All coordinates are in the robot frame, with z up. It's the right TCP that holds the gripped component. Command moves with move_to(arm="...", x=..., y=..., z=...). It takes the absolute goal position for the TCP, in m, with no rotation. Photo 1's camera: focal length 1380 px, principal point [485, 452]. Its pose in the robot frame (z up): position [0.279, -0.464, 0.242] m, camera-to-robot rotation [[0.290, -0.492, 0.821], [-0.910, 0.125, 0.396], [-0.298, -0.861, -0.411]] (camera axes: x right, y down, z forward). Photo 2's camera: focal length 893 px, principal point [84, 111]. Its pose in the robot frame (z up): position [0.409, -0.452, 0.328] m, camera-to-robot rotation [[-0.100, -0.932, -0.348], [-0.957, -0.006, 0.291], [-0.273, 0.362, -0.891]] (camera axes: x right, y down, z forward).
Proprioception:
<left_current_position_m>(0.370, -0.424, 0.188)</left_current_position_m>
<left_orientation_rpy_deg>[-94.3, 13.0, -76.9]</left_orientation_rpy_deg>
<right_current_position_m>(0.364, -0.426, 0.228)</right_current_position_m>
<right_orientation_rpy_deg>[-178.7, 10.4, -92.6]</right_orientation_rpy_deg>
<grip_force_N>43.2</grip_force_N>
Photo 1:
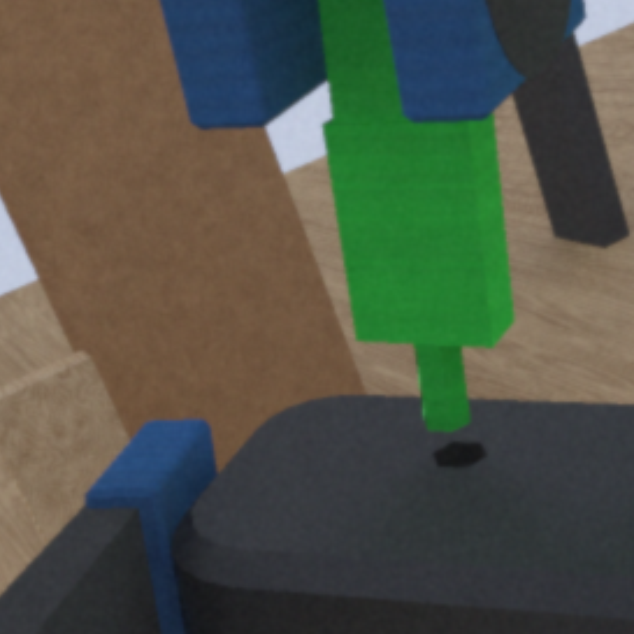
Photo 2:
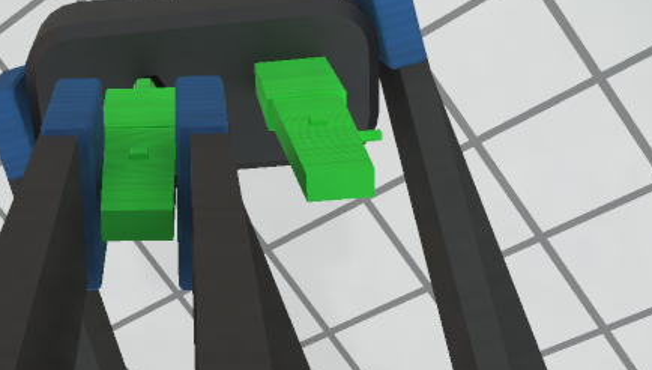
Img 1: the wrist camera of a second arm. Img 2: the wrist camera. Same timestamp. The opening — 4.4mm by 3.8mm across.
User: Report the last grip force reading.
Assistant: 43.2 N
